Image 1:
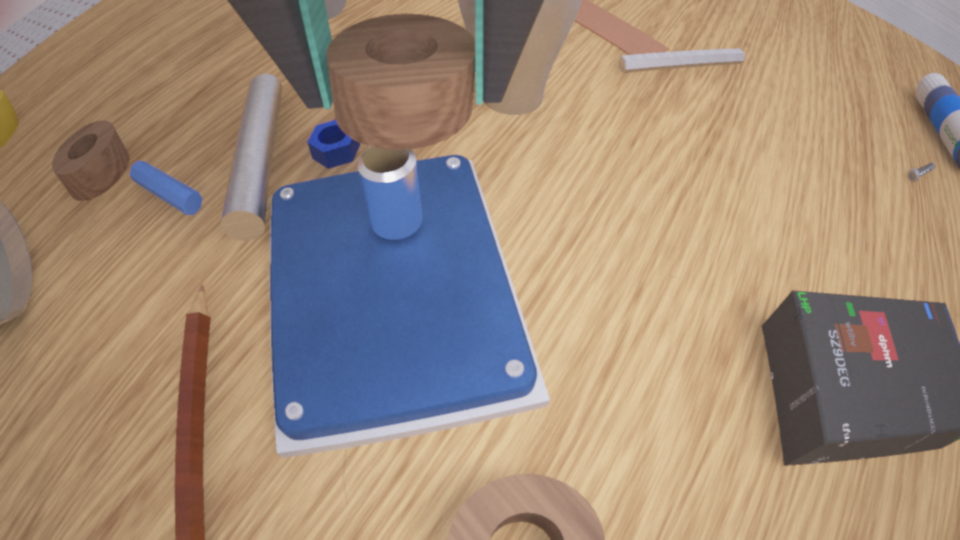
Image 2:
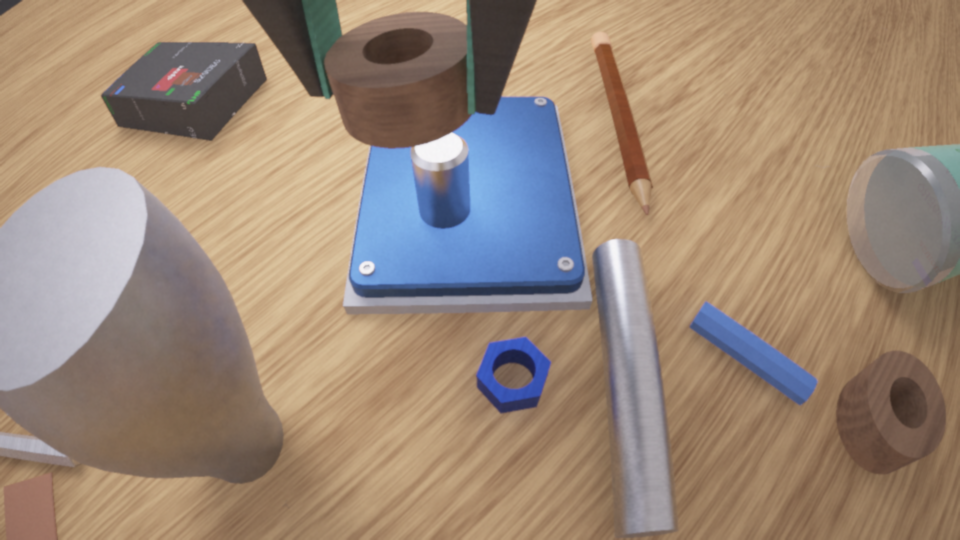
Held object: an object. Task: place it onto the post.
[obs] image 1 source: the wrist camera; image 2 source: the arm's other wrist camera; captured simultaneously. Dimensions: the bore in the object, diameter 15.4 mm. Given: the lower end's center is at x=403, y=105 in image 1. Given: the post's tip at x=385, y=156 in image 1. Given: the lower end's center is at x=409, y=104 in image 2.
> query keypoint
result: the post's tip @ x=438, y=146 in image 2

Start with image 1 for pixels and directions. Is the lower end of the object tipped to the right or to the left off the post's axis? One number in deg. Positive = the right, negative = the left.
-3

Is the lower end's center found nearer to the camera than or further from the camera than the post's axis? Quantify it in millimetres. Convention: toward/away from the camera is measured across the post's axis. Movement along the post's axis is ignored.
1.0 mm further

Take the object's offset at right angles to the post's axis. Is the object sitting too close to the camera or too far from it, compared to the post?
Too far
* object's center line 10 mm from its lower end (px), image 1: x=402, y=70
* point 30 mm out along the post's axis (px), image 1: x=370, y=54
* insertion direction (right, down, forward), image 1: [-0.01, 0.57, 0.82]
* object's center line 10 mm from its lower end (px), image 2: x=402, y=68
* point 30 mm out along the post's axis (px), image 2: x=429, y=43
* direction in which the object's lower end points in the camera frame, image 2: [0.07, 0.57, 0.82]
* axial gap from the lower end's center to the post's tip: 14.3 mm
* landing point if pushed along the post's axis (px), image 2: x=415, y=149
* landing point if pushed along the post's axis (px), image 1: x=408, y=150
